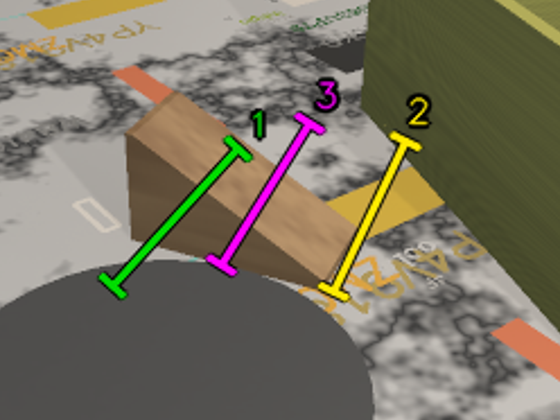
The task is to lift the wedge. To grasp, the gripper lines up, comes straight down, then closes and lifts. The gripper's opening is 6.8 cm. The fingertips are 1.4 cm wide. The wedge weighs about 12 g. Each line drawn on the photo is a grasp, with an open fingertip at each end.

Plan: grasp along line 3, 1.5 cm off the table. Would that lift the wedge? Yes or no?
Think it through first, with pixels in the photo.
Open fingertips: (221, 265) and (309, 123)
Way in: clear.
The fingers overlap it by 0.4 cm from their tips.
Width at the pads: 2.4 cm
Once gripped, the pads press on it head-on.
Weight: about 12 g
Center of mass: (219, 196), 0.8 cm horizontally from the middle of where it's gripped
The pads can hold that.
Answer: Yes
